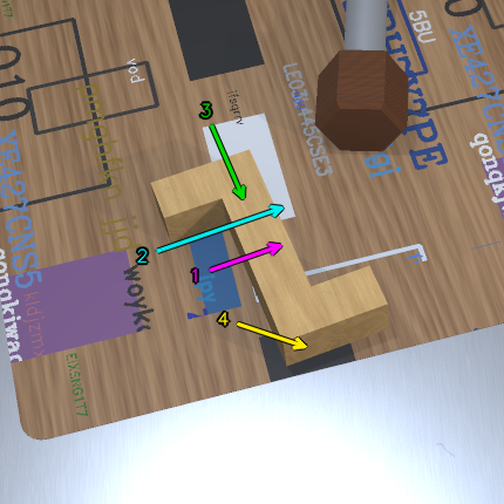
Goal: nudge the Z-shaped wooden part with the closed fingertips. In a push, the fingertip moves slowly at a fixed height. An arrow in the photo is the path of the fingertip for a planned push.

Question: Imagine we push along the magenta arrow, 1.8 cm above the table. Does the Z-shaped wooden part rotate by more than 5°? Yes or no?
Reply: No
